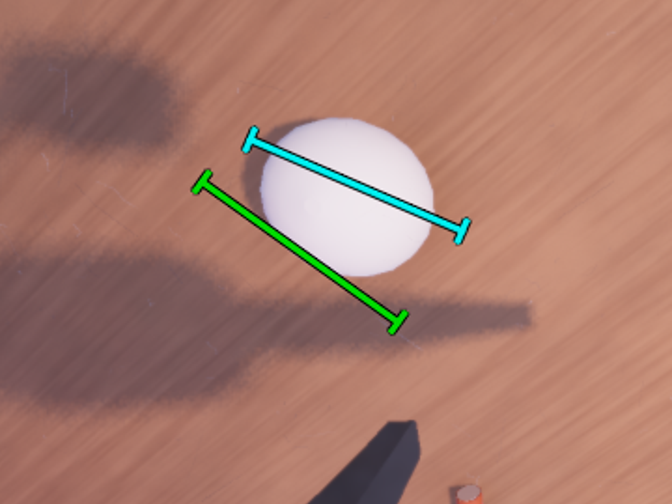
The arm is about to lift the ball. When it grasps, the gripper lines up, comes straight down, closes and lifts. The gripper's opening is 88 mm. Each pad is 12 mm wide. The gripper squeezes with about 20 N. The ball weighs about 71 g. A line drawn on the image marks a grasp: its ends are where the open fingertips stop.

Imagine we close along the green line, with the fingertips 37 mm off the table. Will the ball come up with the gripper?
No.
